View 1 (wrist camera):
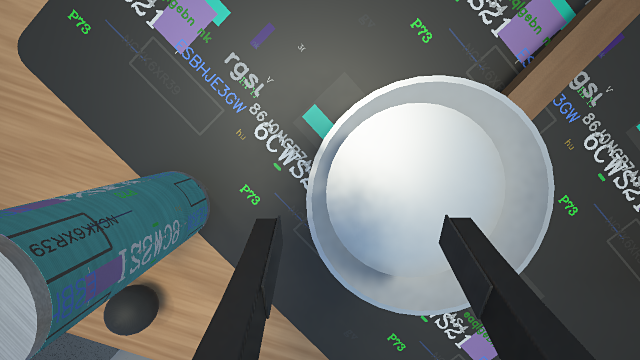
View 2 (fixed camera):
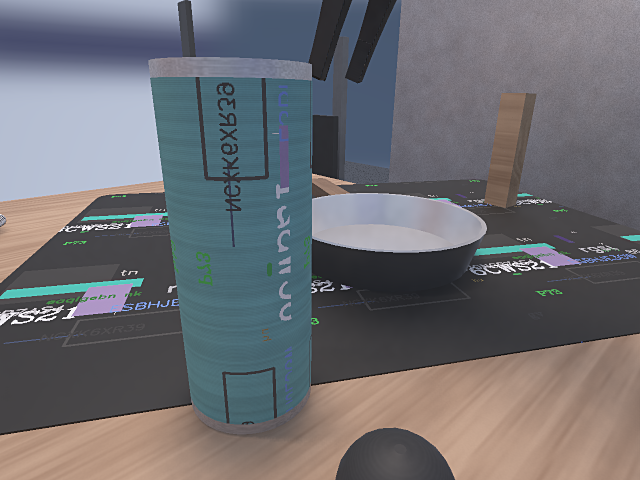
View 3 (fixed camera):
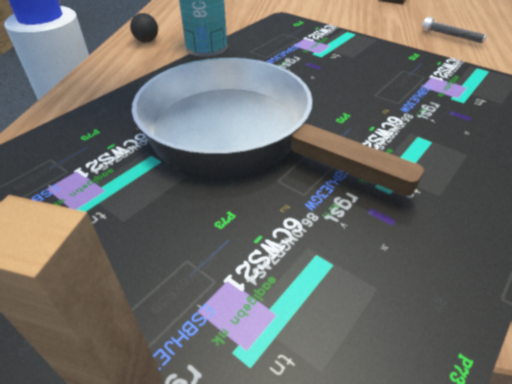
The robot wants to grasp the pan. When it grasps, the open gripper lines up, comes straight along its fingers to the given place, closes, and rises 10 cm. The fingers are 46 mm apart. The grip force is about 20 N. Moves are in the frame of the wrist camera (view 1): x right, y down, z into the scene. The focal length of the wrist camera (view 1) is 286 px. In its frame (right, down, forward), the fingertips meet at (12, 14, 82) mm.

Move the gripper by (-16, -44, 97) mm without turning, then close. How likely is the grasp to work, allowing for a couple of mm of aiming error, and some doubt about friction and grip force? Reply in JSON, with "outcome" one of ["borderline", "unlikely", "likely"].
{"outcome": "unlikely"}

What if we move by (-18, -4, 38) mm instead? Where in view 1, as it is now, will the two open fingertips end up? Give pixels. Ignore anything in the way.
(252, 205) and (361, 204)

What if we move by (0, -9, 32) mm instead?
(292, 194) and (407, 193)

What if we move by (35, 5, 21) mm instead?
(385, 232) and (512, 232)

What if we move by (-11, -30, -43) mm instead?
(158, 67) and (495, 61)

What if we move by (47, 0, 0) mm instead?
(444, 229) and (605, 229)

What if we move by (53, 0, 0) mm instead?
(465, 229) and (627, 229)

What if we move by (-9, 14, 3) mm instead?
(254, 273) and (407, 273)
